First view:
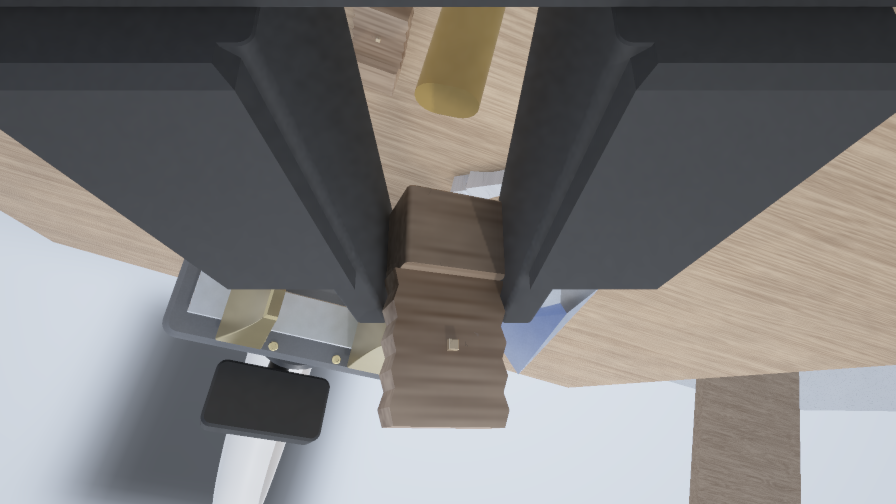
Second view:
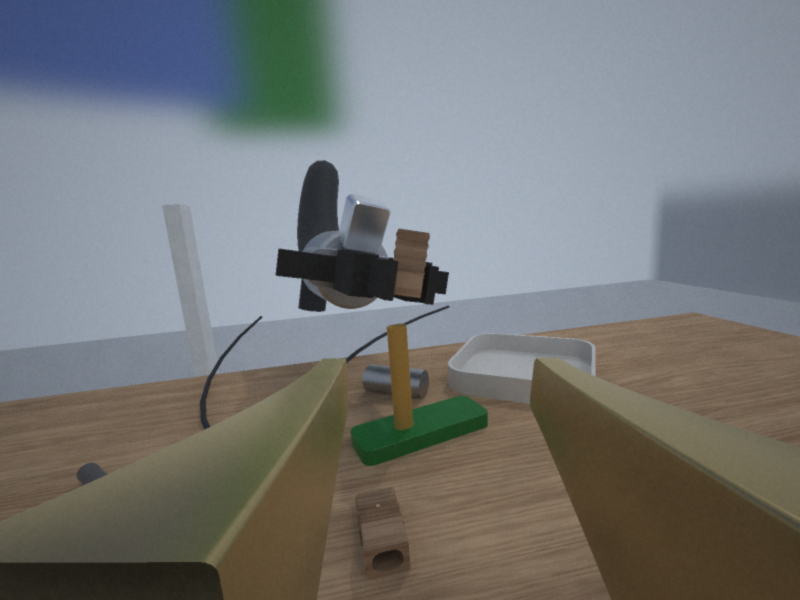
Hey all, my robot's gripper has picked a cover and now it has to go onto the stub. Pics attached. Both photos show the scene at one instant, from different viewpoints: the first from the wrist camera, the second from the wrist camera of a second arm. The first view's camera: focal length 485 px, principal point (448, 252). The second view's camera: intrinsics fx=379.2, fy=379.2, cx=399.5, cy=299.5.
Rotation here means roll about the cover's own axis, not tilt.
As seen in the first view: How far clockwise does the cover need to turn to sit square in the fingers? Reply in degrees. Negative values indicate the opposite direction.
-21.3
